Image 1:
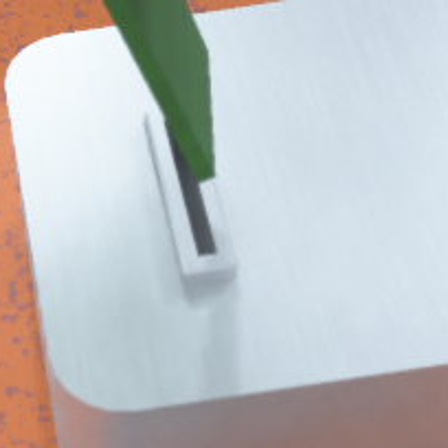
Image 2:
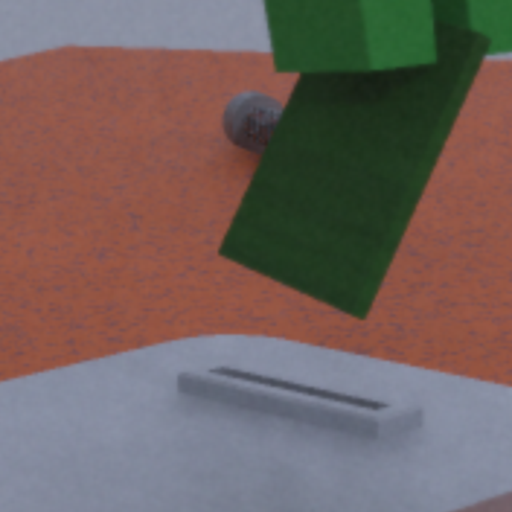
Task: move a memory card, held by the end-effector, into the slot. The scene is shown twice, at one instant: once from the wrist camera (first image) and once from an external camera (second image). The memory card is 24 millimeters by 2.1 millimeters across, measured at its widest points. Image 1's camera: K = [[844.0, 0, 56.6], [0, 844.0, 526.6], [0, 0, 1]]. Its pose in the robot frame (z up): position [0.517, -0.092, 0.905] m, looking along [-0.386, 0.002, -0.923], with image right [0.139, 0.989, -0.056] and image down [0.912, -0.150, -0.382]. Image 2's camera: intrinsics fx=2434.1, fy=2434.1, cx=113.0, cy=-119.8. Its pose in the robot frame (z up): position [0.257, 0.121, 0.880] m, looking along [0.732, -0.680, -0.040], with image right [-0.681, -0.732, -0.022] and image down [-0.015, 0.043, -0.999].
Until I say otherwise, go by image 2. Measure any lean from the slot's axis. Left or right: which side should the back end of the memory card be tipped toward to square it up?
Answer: Left
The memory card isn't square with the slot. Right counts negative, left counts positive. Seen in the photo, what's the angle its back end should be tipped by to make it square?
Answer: 25.9°
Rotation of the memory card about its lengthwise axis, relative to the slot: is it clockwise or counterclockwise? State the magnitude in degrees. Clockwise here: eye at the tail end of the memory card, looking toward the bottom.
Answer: Clockwise, 9.0 degrees
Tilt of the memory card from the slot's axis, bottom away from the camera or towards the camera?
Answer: Towards
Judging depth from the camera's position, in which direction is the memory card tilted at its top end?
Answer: Away from the camera's position
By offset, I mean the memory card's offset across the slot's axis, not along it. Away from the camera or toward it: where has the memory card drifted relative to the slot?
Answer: Toward it
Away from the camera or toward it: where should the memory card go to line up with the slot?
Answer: Away from it
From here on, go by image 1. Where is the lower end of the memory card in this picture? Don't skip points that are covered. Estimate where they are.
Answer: [204, 115]
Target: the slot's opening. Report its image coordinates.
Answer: [189, 183]
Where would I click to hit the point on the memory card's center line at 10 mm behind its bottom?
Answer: [171, 46]
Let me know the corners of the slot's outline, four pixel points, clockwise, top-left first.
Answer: [162, 119], [181, 117], [217, 253], [198, 256]
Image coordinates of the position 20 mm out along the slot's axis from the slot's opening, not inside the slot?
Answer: [204, 51]
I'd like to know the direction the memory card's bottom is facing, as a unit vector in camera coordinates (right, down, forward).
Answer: [0.51, 0.43, 0.74]
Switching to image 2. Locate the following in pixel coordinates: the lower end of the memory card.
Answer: [287, 286]
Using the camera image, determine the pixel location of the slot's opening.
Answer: [295, 387]
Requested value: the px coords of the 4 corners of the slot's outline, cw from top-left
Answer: [205, 371], [222, 366], [391, 405], [375, 410]
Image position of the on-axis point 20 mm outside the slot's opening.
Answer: [292, 201]
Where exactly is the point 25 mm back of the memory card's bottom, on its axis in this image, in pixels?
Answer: [385, 73]
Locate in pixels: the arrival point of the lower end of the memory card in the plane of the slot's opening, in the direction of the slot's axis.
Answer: [289, 389]
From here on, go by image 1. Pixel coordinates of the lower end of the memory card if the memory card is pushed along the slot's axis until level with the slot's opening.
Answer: [196, 182]
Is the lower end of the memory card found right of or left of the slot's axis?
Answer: Right
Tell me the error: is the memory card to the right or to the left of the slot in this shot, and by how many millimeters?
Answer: To the right, 0.9 millimeters
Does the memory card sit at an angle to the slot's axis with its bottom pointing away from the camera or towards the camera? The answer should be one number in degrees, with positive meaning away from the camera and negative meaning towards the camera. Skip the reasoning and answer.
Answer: -3.0
